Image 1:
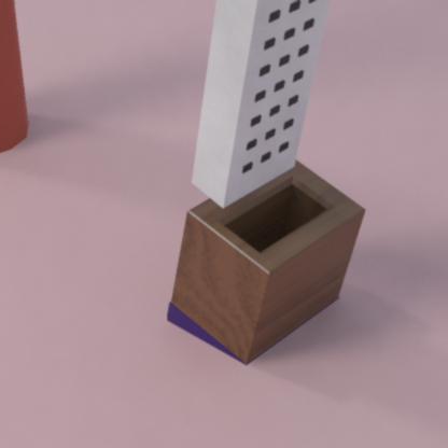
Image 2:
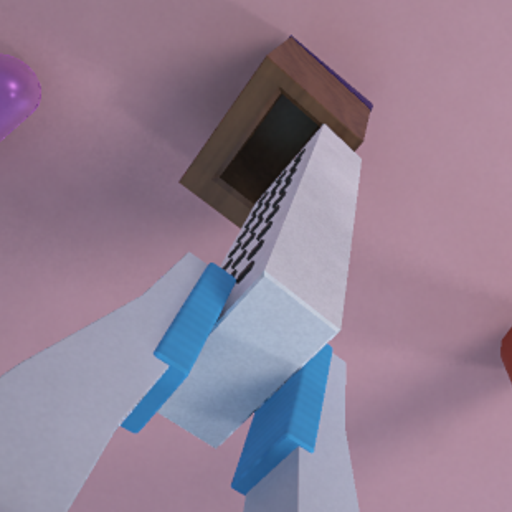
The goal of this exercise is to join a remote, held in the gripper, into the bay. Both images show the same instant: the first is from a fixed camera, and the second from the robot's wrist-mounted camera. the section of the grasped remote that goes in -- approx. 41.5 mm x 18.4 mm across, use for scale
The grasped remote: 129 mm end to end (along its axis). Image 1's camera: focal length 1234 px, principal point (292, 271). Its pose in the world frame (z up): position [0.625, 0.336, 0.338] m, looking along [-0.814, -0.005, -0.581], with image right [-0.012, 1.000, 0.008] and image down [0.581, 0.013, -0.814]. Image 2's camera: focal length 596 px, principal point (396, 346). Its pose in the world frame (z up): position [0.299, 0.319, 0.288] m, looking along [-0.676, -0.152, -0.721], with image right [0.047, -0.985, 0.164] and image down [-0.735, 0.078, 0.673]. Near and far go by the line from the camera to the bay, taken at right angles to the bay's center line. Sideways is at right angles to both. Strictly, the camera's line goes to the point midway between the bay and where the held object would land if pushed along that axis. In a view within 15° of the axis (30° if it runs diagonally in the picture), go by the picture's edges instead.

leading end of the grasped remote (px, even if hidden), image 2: (307, 181)
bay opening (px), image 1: (277, 213)
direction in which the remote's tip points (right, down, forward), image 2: [-0.02, -0.53, 0.85]
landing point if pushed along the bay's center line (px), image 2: (312, 171)
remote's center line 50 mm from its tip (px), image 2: (290, 228)
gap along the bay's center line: 12.8 mm
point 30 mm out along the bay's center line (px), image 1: (291, 158)
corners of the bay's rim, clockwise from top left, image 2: (280, 93), (322, 131), (259, 210), (217, 178)
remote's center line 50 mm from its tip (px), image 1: (260, 79)
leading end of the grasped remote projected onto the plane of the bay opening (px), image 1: (238, 198)
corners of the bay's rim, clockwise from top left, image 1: (224, 222), (293, 180), (328, 205), (260, 249)
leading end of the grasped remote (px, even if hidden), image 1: (243, 175)

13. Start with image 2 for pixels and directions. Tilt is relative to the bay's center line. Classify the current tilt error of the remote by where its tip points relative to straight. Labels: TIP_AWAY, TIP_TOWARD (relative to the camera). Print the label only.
TIP_AWAY
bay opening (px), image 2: (269, 155)
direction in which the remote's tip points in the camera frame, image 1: [-0.16, 0.68, 0.72]
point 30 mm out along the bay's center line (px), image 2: (252, 180)

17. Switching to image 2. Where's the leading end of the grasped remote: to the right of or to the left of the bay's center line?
right

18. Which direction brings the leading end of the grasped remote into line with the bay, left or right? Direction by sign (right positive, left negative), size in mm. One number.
-17.2

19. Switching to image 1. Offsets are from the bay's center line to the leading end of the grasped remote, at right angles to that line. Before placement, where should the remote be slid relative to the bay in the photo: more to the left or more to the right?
It should be slid more to the right.

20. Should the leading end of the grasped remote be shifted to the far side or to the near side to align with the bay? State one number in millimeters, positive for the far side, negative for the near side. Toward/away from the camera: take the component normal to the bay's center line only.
-3.8

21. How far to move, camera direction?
3.8 mm toward the camera.
